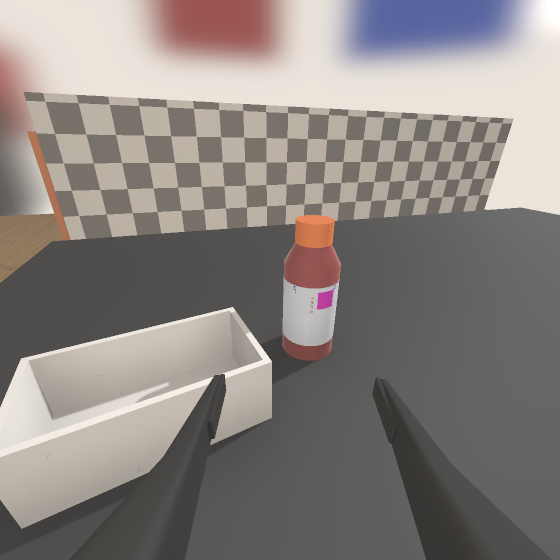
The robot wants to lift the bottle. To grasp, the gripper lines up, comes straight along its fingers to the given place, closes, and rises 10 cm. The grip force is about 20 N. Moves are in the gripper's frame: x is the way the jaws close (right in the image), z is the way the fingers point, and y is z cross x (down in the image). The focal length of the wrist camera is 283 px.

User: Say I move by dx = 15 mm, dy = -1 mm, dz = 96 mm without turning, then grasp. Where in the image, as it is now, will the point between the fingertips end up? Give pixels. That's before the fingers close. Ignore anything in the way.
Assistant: (313, 282)

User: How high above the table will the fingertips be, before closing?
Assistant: 70 mm

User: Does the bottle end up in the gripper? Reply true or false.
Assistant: false

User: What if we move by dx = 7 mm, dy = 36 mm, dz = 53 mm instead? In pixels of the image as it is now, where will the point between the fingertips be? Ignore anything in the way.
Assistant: (304, 361)

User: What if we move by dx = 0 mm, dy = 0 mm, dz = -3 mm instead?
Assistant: (299, 389)
